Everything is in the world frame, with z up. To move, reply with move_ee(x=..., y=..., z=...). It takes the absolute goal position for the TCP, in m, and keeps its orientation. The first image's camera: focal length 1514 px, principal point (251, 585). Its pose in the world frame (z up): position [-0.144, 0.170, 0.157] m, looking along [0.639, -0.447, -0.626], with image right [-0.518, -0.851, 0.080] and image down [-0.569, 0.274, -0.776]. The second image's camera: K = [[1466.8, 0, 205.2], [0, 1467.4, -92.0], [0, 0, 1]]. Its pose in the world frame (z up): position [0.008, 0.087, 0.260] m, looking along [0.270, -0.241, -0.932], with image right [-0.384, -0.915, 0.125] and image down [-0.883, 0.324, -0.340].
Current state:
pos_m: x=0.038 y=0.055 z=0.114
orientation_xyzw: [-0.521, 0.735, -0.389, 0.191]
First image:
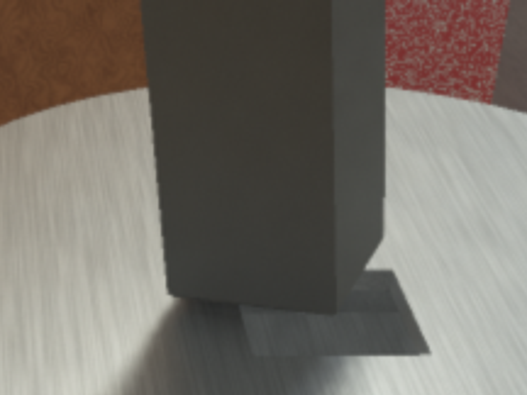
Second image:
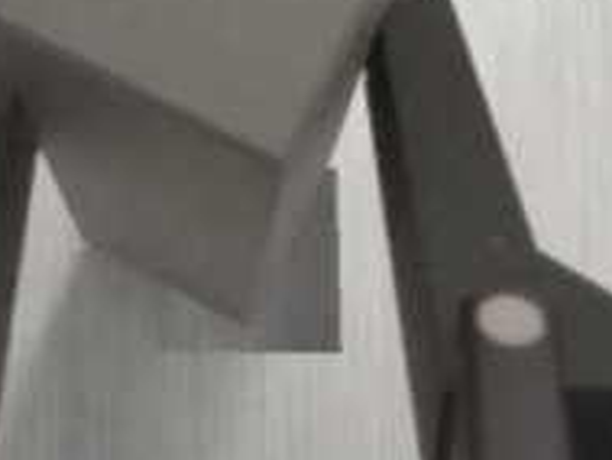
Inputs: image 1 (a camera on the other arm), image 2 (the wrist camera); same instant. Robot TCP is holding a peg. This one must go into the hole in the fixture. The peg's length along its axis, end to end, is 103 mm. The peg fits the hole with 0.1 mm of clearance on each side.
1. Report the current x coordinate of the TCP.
0.038

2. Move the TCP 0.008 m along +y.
move_ee(x=0.038, y=0.063, z=0.114)
